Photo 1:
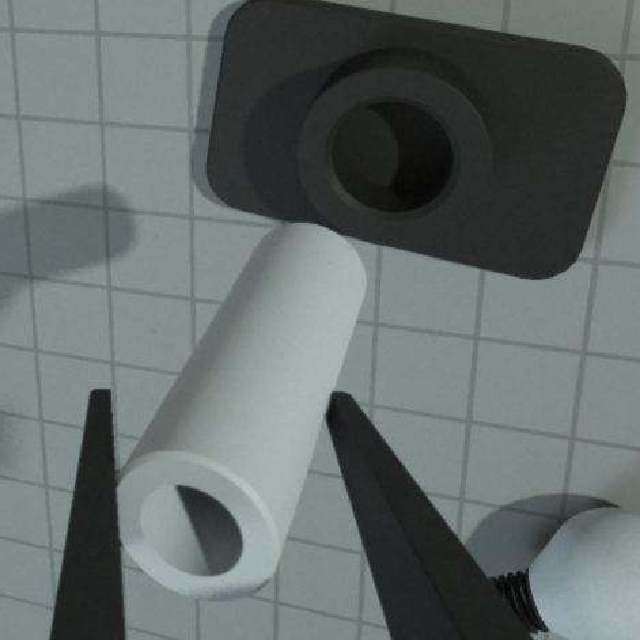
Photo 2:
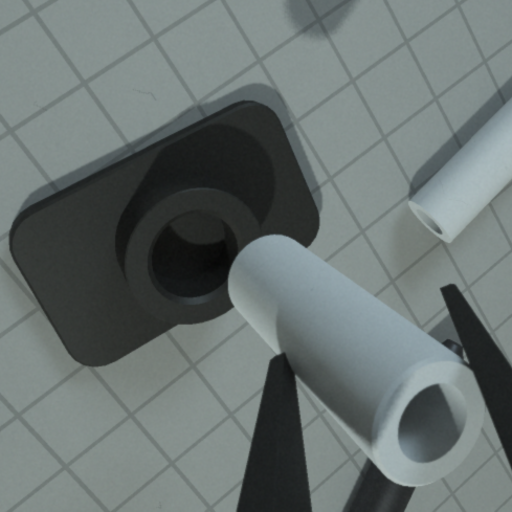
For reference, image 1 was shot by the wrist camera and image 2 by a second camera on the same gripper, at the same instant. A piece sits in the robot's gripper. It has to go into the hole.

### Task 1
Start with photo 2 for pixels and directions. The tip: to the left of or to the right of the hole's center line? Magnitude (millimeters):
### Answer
right, 6 mm
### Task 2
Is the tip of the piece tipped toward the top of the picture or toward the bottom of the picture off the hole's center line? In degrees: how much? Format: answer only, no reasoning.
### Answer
down, 2 deg
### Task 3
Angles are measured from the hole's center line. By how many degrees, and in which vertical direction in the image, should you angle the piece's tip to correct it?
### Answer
2° up
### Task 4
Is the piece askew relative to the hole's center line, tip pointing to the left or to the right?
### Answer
left
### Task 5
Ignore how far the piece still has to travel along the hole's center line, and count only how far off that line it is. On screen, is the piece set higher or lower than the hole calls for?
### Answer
higher
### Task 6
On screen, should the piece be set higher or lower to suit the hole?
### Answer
lower
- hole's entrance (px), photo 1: [390, 160]
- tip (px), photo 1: [307, 276]
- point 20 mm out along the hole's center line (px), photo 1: [382, 196]
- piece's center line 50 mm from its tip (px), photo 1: [222, 462]
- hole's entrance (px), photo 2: [197, 257]
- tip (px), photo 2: [270, 278]
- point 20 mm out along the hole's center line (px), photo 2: [217, 284]
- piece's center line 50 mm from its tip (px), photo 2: [388, 383]
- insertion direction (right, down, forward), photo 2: [-0.39, -0.15, 0.91]
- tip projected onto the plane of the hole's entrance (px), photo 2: [215, 219]
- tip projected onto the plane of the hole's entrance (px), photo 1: [340, 181]
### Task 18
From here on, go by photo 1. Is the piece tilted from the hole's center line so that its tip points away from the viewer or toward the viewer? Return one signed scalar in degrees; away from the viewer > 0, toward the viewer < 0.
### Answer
-1
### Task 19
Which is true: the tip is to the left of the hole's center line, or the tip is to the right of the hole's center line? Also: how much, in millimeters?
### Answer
left, 8 mm
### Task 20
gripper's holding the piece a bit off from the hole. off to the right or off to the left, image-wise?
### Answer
to the left
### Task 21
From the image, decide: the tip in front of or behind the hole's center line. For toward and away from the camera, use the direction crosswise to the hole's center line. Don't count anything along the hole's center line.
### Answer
behind
